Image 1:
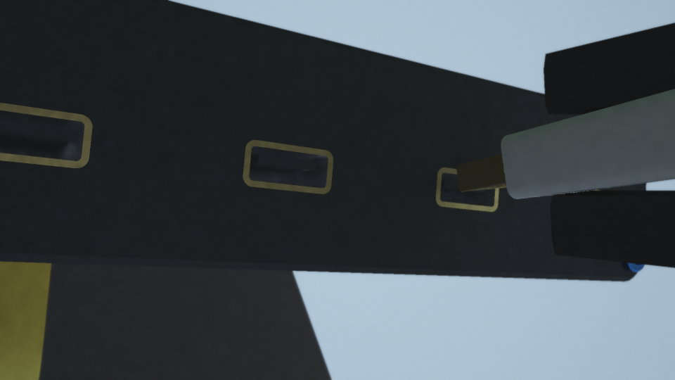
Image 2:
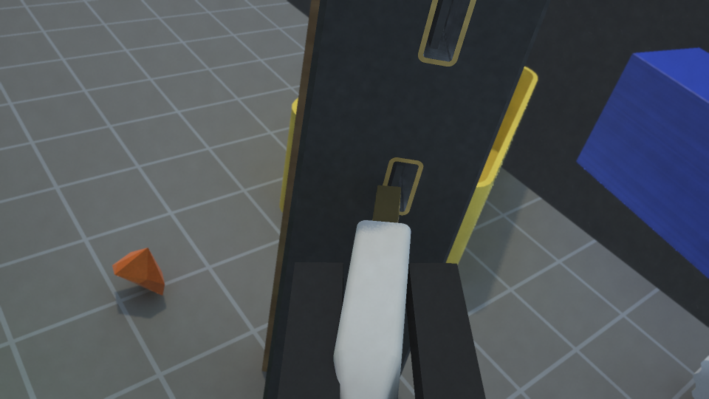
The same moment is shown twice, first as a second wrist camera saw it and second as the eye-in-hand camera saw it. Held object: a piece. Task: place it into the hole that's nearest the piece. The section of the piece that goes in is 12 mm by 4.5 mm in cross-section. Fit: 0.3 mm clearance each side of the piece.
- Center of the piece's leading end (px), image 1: [484, 176]
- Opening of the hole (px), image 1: [468, 190]
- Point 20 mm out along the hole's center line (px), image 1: [559, 188]
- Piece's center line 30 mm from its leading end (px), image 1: [653, 142]
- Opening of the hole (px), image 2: [399, 187]
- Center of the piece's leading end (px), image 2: [388, 209]
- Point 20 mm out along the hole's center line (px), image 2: [404, 259]
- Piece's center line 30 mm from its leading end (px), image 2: [372, 333]
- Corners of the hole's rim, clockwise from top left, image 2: [394, 160], [419, 164], [404, 212], [380, 208]
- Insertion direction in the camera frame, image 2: [0.02, -0.64, 0.77]
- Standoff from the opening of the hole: 5.5 mm
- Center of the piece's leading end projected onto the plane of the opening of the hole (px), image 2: [387, 191]
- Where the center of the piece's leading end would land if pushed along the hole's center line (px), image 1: [462, 177]
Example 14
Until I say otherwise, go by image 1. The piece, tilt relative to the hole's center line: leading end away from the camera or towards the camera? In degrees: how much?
0°
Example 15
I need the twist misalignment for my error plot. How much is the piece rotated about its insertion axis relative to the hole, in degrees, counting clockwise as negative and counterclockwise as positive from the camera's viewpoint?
10°
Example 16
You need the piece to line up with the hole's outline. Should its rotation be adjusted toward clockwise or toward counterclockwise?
It should be adjusted toward clockwise.
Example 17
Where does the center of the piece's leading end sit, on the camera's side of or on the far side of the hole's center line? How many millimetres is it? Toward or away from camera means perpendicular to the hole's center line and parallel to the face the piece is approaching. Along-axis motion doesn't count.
Camera's side, 1.3 mm
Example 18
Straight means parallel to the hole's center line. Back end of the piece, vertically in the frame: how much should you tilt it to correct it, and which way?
6°, down
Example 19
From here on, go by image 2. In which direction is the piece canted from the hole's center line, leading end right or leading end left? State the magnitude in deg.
Right, 6°
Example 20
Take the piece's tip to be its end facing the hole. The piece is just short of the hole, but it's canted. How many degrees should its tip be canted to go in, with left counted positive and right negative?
+6°
